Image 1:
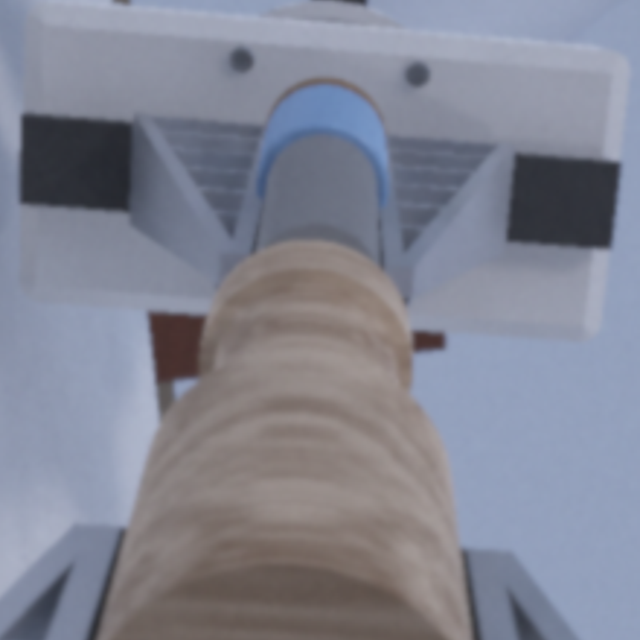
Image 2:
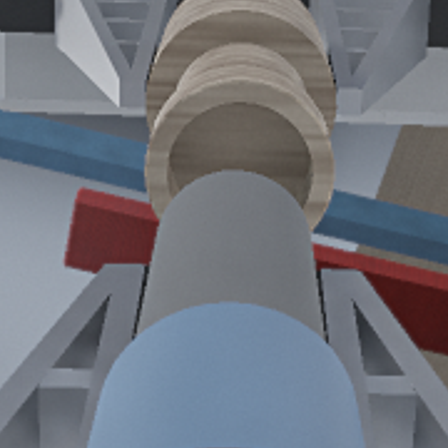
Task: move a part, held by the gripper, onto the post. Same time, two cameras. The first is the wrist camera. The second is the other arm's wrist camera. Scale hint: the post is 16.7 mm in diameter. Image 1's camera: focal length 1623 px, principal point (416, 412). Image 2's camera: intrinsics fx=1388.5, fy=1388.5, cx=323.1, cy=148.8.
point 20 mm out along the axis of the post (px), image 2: (235, 193)
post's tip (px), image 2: (233, 244)
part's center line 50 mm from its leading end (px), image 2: (241, 89)
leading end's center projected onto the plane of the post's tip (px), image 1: (313, 272)
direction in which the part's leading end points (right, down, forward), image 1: [-0.03, -0.41, 0.91]

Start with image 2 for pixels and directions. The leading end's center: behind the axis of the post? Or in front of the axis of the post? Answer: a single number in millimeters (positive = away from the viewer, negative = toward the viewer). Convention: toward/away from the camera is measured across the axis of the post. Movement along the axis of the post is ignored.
-1.9

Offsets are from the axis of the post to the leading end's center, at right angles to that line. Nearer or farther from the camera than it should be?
nearer
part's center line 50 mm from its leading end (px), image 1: (294, 550)
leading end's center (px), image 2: (240, 173)
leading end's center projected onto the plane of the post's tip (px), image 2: (238, 228)
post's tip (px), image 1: (316, 286)
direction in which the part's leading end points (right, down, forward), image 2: [0.05, 0.25, -0.97]
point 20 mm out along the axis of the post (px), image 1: (312, 345)
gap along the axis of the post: 22.3 mm
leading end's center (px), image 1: (308, 337)
